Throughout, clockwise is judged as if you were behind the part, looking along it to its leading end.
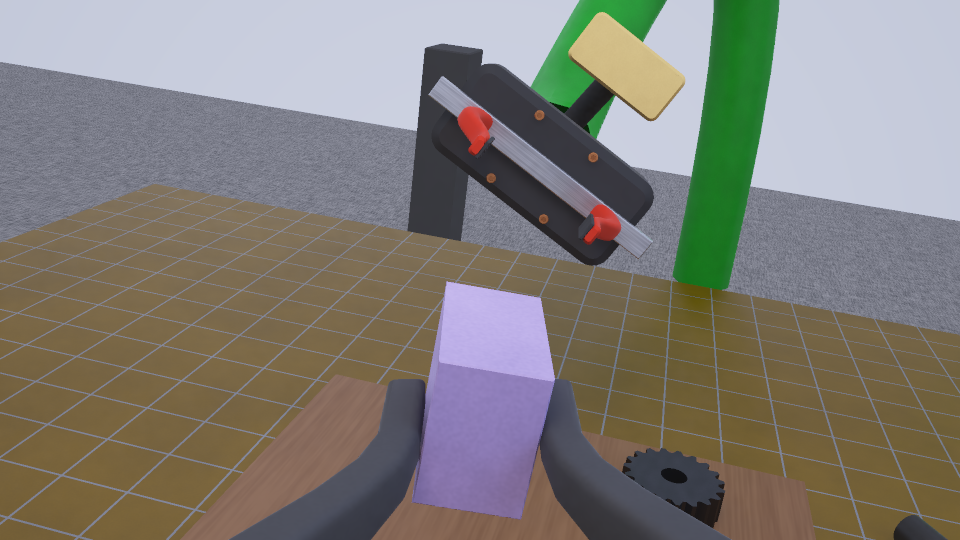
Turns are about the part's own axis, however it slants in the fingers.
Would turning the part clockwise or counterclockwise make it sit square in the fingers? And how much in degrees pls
Counterclockwise, 11°
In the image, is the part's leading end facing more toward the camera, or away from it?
Away
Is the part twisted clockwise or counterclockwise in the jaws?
Clockwise
